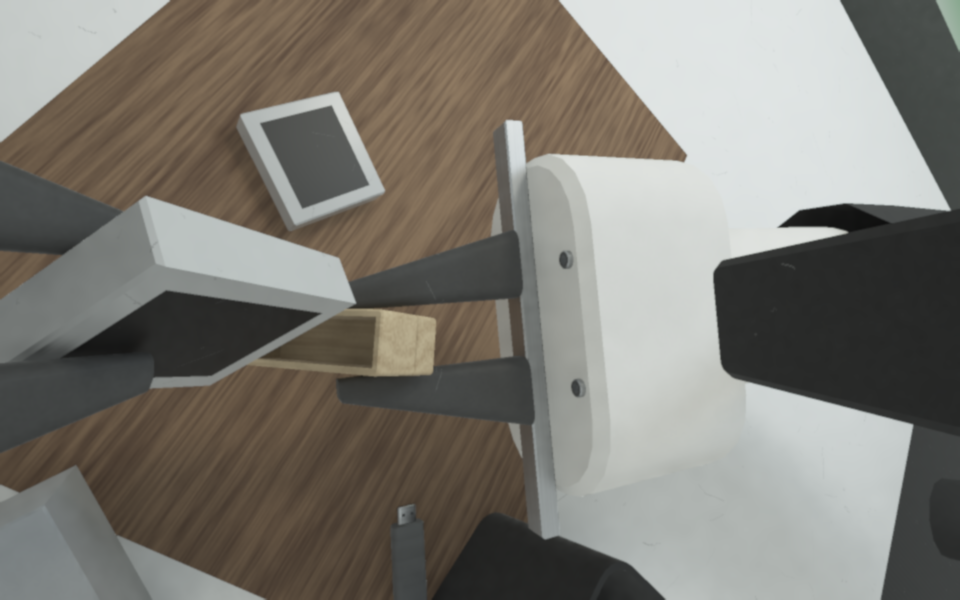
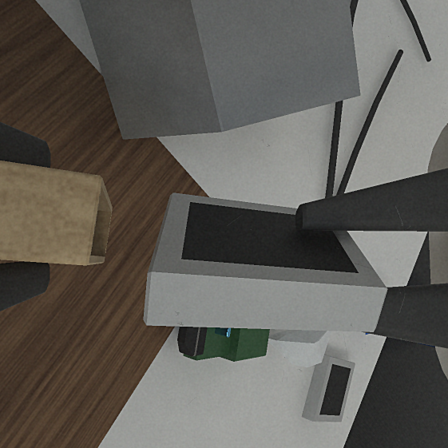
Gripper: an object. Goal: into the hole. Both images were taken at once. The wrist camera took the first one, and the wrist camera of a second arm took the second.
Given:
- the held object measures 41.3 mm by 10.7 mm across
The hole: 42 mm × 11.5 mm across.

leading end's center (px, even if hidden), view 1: (274, 324)
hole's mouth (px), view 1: (303, 338)
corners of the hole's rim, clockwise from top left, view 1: (244, 313), (376, 316), (372, 368), (239, 357)
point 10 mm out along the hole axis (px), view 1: (269, 336)
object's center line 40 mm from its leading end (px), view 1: (84, 305)
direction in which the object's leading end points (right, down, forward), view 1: [0.33, 0.11, 0.94]
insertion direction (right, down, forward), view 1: [0.44, 0.12, 0.89]
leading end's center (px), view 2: (159, 246)
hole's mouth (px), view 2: (103, 228)
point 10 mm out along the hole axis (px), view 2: (155, 234)
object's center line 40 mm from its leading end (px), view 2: (334, 261)
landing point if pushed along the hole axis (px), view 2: (100, 241)
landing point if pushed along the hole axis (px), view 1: (310, 327)
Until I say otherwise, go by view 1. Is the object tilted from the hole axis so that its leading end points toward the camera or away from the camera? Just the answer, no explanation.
away
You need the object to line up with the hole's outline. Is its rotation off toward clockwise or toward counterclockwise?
It's off toward counterclockwise.
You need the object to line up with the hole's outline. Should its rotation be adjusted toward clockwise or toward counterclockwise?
It should be adjusted toward clockwise.
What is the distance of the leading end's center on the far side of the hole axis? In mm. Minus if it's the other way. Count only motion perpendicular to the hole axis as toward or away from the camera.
-2.0
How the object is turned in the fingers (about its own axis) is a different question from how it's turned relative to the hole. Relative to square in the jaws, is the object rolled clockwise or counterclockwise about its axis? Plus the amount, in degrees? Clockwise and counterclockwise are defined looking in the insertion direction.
counterclockwise, 27°
